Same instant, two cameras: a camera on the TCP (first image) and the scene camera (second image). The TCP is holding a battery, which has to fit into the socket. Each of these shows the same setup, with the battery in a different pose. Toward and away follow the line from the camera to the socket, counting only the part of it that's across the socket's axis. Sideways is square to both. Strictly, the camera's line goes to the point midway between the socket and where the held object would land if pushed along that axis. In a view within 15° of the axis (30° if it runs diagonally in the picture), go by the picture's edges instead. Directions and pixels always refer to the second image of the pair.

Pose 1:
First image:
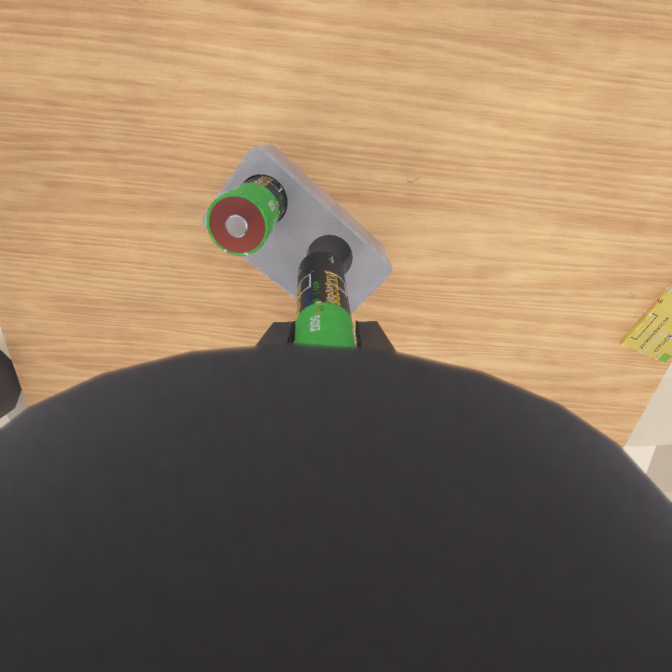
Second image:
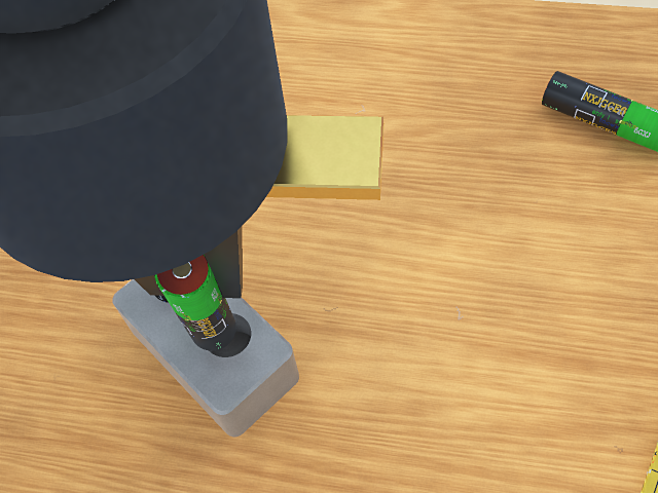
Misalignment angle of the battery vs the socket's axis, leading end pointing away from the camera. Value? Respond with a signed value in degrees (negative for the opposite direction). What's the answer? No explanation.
8
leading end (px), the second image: (213, 328)
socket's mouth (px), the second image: (227, 334)
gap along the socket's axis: 11 mm

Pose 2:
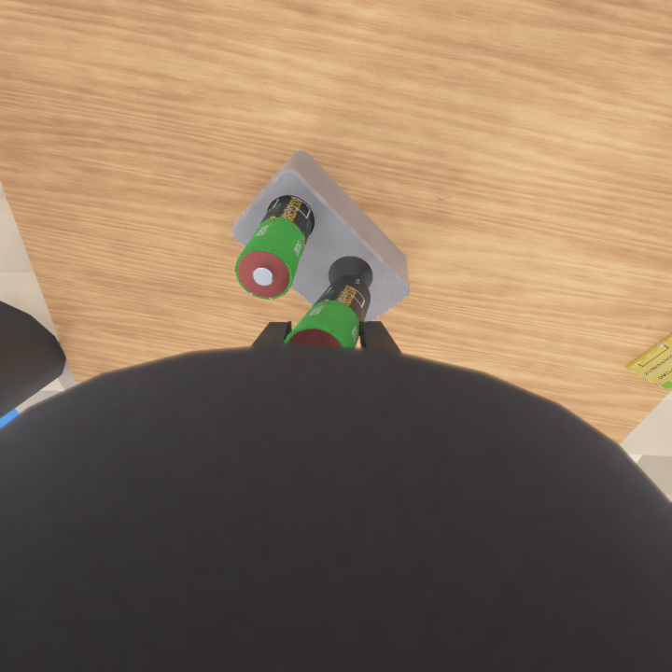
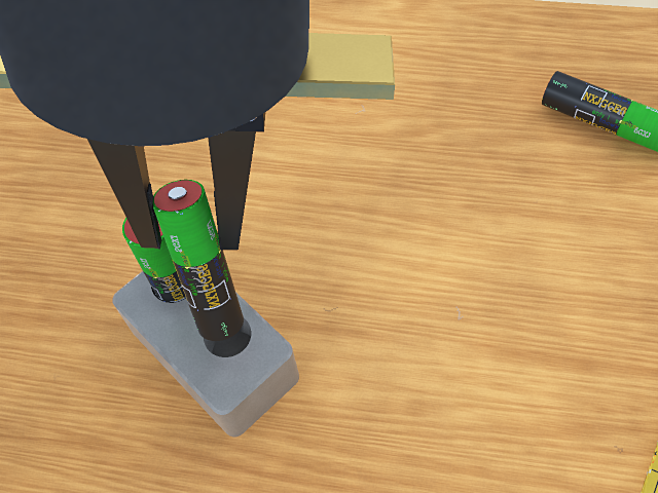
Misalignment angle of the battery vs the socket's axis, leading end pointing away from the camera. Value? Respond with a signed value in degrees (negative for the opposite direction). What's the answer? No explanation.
-18
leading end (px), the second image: (220, 323)
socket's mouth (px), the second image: (227, 334)
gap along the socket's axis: 15 mm

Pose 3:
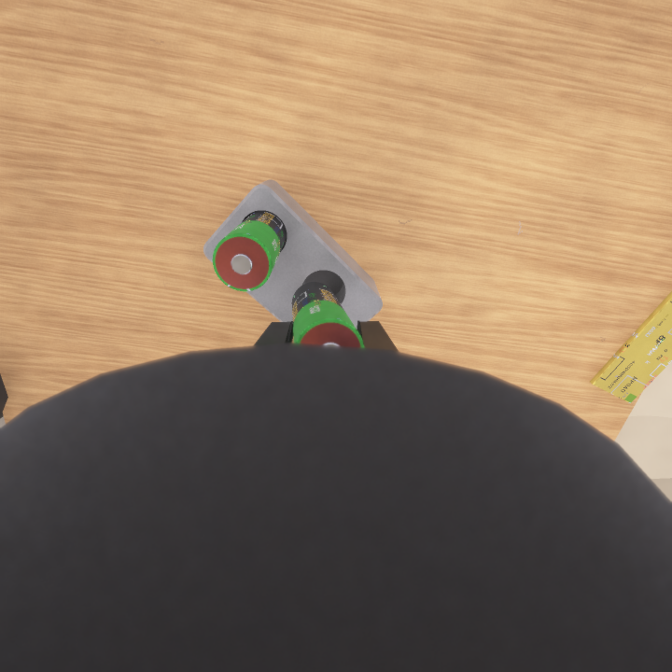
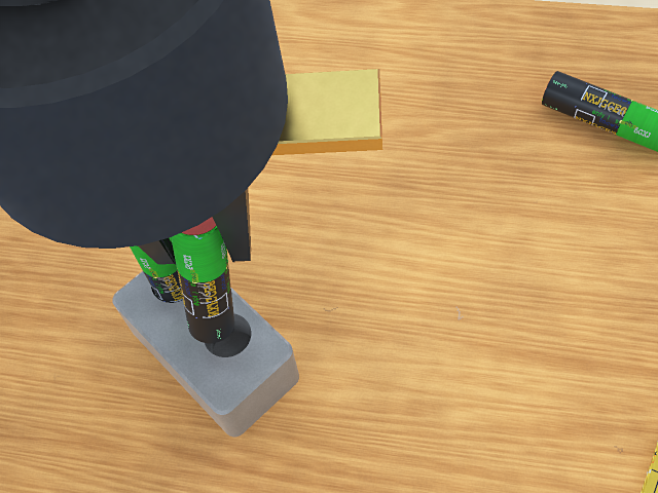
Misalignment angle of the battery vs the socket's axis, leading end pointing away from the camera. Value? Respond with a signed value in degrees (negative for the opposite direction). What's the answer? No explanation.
-6
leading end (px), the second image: (211, 324)
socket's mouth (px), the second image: (227, 334)
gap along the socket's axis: 13 mm

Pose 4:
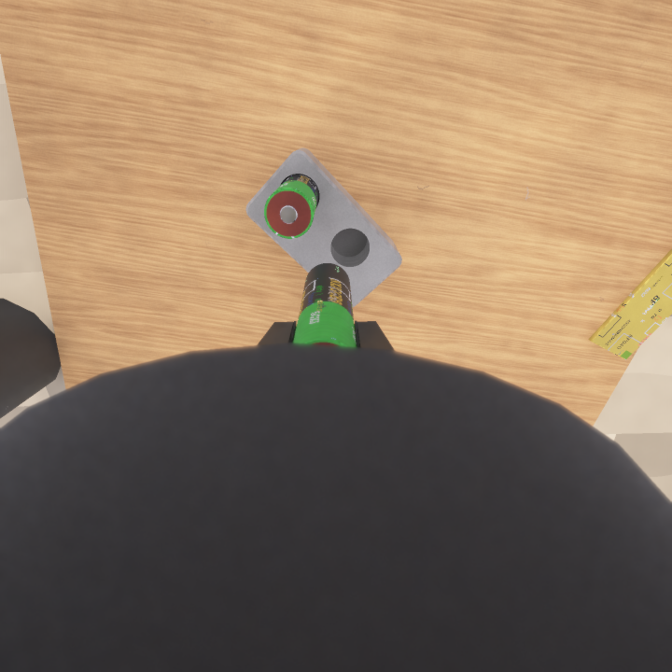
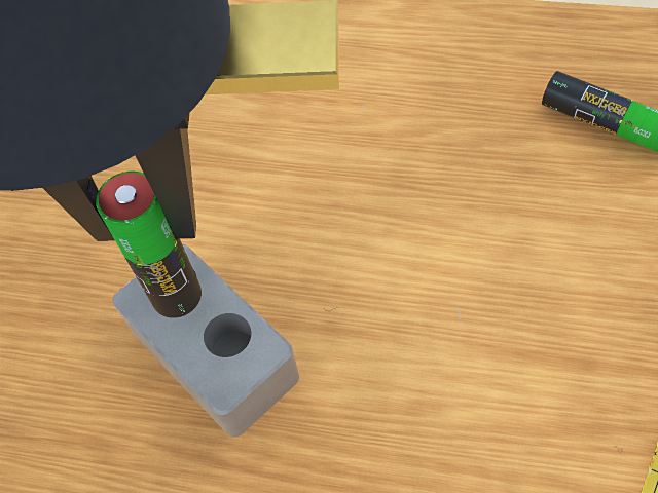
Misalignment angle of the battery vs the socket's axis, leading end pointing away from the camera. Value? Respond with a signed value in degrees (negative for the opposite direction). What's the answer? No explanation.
0
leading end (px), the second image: (176, 295)
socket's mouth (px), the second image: (227, 334)
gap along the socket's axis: 43 mm

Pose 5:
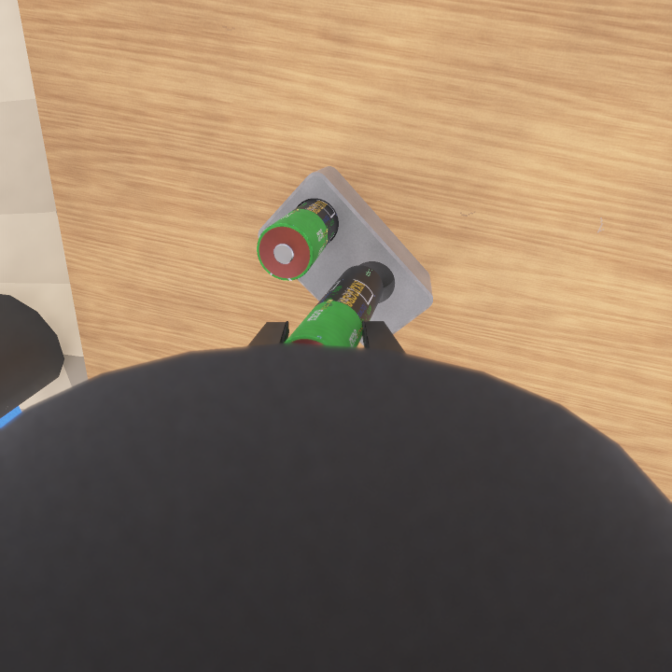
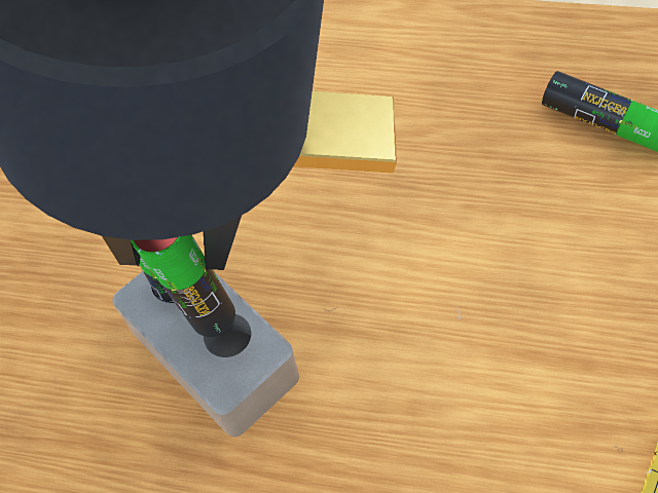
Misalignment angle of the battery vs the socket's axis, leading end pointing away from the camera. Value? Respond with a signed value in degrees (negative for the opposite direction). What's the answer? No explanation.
-3
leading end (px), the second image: (213, 316)
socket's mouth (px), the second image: (227, 334)
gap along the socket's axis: 13 mm
